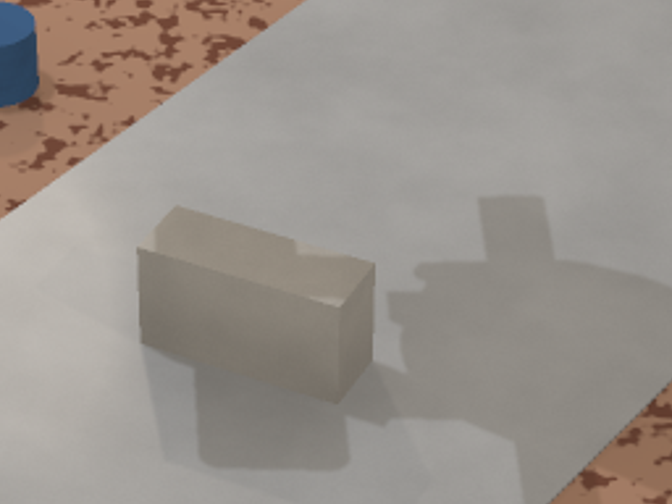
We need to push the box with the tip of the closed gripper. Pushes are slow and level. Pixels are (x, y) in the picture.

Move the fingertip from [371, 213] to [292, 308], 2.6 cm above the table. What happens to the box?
It slides, and turns clockwise by about 45° (seen from above).
